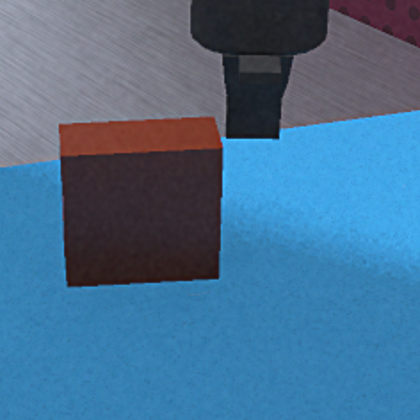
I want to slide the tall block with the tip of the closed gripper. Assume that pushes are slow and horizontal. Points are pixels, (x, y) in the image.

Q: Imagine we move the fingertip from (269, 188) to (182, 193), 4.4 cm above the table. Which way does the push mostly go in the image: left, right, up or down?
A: left

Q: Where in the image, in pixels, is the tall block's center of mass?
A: (139, 202)

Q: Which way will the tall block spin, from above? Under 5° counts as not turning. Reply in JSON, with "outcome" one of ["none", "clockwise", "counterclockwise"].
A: {"outcome": "clockwise"}
